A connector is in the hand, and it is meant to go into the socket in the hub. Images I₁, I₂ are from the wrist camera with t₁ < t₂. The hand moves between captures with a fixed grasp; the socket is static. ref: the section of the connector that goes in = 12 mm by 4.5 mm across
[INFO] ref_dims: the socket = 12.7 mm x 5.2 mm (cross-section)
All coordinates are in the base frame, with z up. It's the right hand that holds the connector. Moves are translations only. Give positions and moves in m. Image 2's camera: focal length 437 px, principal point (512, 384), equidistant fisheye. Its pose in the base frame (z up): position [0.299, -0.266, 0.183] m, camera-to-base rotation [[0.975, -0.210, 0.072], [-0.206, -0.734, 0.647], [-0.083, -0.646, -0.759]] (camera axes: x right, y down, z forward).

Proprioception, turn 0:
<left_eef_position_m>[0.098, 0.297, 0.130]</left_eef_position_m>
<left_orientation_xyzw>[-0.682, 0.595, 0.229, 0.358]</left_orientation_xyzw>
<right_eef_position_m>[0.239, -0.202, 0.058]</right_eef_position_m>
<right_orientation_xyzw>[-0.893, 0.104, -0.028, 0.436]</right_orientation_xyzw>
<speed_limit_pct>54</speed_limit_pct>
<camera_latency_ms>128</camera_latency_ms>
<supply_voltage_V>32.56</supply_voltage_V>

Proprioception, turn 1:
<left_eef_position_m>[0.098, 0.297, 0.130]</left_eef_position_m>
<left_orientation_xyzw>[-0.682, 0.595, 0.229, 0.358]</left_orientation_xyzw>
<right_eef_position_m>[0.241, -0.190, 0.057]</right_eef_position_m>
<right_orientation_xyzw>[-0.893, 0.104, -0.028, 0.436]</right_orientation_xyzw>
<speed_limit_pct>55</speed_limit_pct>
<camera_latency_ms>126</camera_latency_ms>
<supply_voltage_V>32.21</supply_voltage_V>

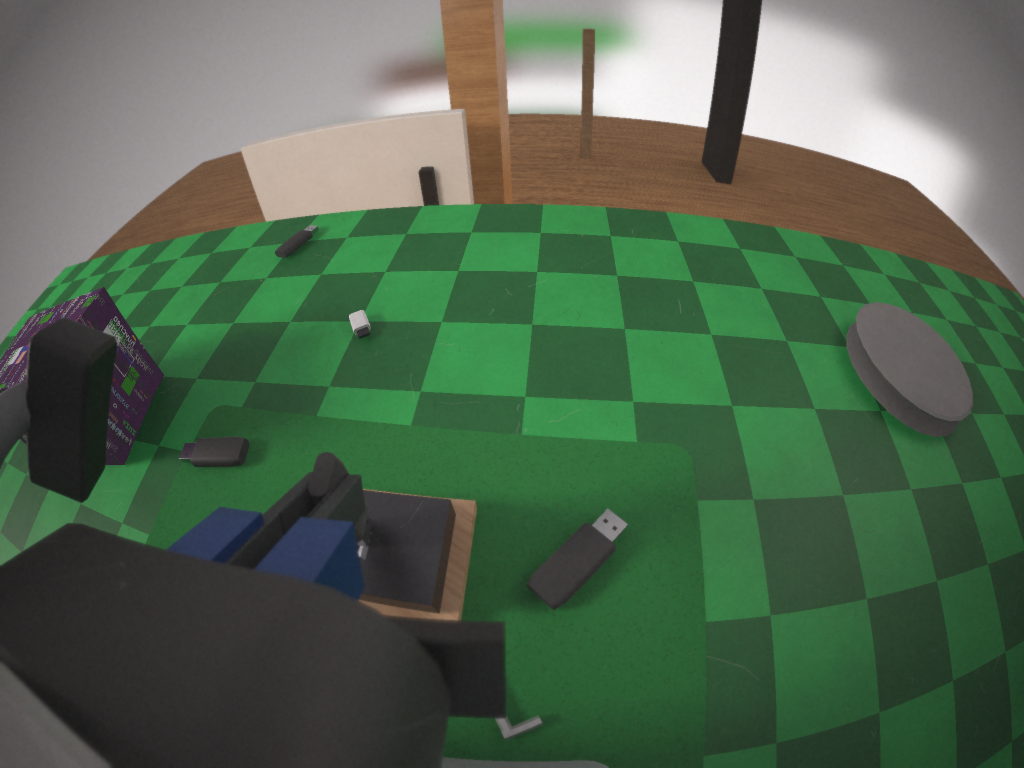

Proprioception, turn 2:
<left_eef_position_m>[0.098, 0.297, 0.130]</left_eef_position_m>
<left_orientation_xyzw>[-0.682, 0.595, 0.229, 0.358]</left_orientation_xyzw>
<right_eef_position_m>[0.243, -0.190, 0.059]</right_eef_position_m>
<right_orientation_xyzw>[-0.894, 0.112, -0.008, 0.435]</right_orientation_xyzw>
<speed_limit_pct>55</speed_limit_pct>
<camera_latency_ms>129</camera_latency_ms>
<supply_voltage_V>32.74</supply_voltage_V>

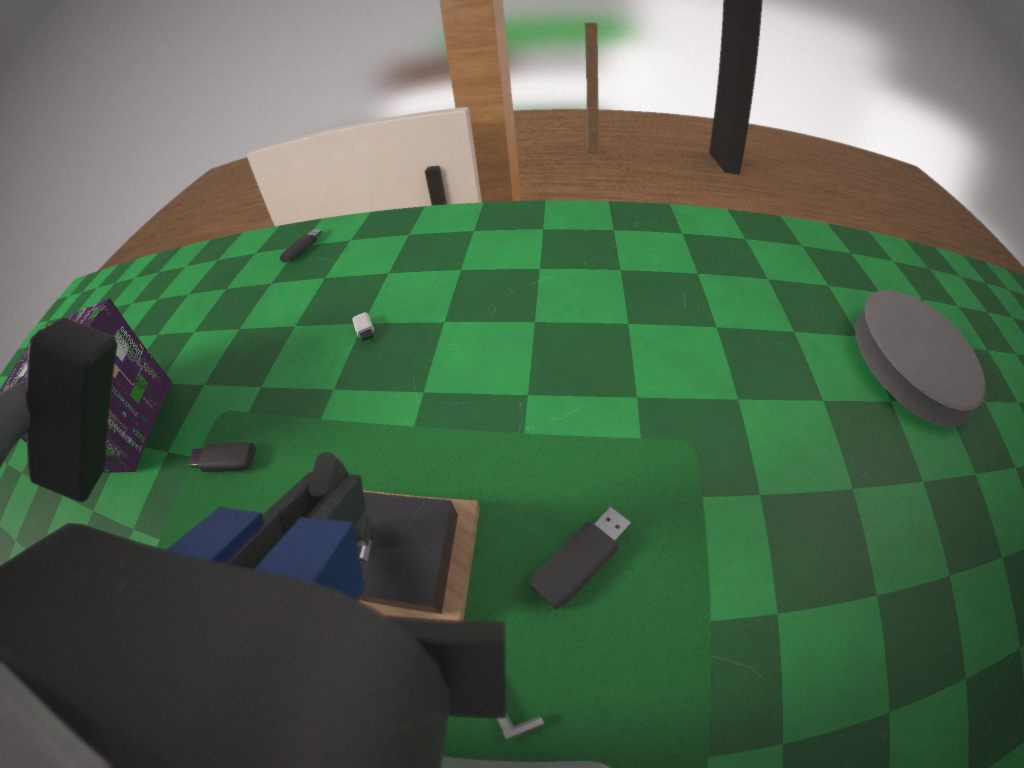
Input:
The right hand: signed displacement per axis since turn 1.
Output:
[0.002, 0.000, 0.002]
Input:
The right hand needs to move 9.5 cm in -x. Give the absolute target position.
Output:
[0.148, -0.190, 0.059]
